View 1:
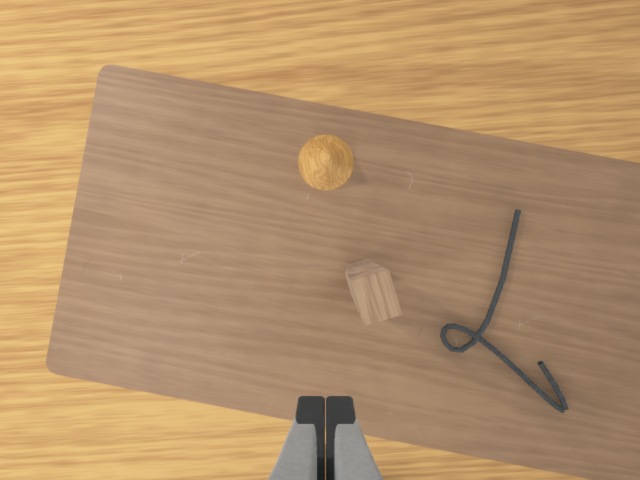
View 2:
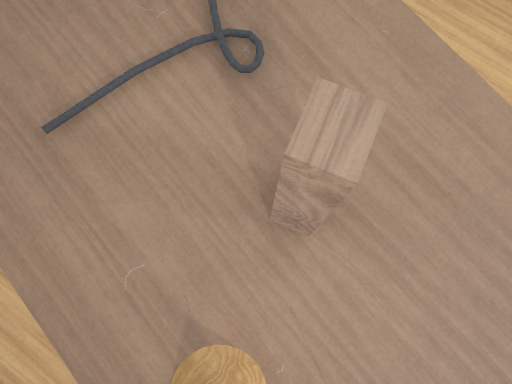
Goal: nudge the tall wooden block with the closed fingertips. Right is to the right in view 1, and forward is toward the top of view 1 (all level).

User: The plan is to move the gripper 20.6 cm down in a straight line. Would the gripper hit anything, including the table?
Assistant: No.
